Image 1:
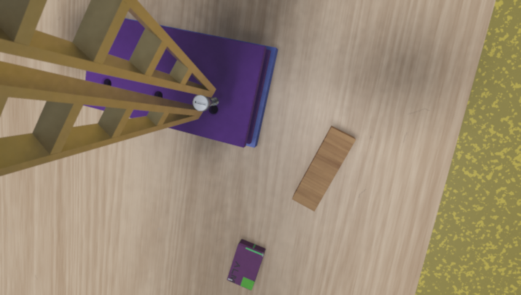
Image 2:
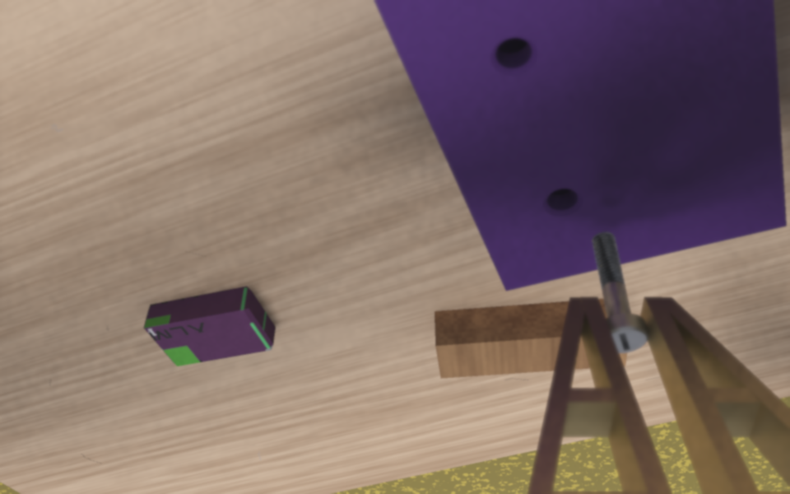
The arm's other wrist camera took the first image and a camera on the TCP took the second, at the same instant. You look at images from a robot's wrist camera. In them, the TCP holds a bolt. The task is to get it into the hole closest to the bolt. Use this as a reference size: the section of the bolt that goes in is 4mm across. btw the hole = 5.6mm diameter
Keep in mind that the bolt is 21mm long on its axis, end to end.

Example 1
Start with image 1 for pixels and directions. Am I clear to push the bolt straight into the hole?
No. Tilt the bolt's rear end 3° further from the camera, pivoting on its leading end. Move the bolt 4.1 mm toward the bottom of the picture and 4.8 mm further from the camera. Then slide it straight in.
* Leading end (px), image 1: (215, 101)
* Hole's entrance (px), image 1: (212, 109)
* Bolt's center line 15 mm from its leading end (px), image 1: (205, 102)
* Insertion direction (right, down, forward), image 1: [0.23, -0.15, 0.96]
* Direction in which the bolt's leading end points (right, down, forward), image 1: [0.18, -0.18, 0.97]
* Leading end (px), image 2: (603, 238)
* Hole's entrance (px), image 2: (562, 202)
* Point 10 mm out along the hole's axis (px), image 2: (570, 243)
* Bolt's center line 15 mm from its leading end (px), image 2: (617, 308)
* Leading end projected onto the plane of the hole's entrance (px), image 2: (596, 207)
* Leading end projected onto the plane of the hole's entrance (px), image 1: (220, 100)
